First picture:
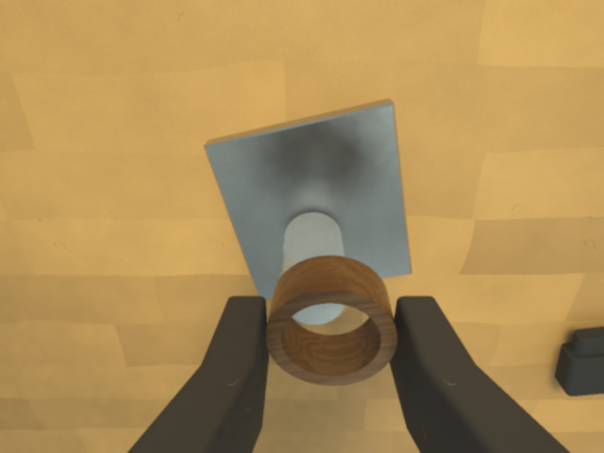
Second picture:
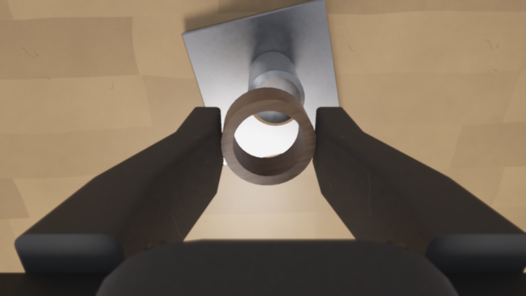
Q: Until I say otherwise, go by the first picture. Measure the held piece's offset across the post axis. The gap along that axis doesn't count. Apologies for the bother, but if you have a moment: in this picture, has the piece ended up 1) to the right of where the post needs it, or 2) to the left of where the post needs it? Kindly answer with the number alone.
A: 1
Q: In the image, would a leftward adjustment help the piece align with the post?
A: Yes
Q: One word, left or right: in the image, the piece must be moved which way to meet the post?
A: left
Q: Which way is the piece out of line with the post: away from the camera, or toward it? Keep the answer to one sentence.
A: It is out of line toward the camera.
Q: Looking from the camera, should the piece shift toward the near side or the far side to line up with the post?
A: Far side
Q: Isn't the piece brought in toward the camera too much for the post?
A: Yes
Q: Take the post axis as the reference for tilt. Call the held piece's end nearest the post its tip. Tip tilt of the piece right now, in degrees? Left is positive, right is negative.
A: -2°
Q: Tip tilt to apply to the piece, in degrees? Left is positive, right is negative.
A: +2°
